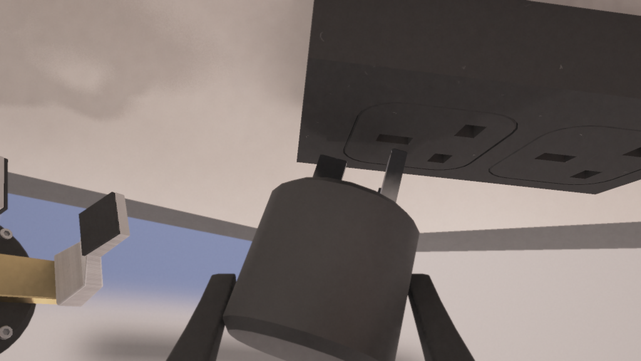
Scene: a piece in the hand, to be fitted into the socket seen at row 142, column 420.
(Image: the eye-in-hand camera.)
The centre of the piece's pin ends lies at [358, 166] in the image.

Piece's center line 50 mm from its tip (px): [307, 341]
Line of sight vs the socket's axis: 69 degrees
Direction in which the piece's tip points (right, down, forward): [0.28, -0.84, 0.47]
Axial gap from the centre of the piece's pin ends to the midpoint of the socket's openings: 7 mm
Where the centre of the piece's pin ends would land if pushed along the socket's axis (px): [359, 145]

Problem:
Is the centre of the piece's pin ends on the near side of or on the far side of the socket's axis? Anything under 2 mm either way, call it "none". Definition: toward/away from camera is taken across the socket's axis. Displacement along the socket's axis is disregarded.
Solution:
Far side

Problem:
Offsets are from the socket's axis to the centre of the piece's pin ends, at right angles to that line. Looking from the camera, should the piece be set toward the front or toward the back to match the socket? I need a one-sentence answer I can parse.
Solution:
It should be set toward the front.

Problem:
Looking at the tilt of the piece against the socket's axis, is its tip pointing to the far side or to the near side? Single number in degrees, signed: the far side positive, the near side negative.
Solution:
15

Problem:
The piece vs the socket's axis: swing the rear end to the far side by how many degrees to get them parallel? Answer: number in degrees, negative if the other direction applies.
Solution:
15

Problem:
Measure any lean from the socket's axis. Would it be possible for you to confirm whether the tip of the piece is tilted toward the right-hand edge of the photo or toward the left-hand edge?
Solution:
It is tilted toward the right-hand edge.

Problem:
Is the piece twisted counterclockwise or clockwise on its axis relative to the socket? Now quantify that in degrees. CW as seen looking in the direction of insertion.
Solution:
Counterclockwise, 5 degrees
